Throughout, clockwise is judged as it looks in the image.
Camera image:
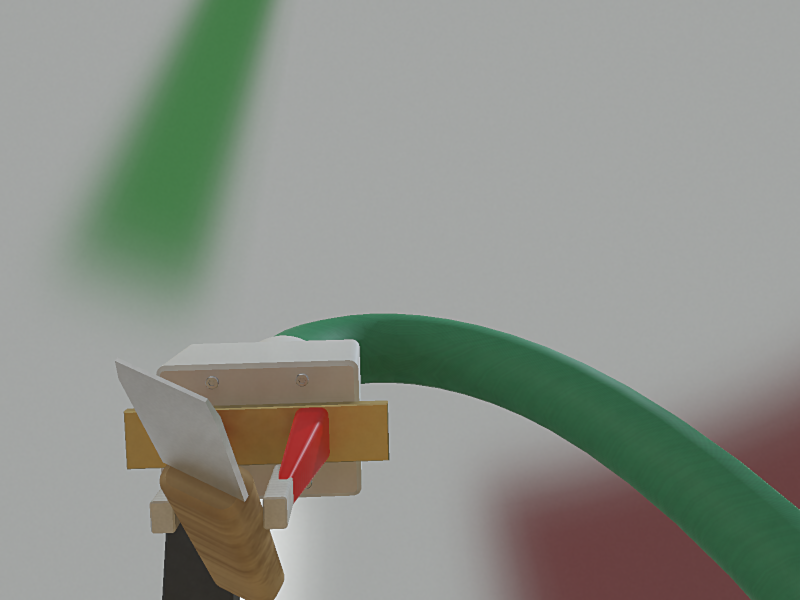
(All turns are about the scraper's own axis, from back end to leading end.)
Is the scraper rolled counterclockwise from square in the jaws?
No
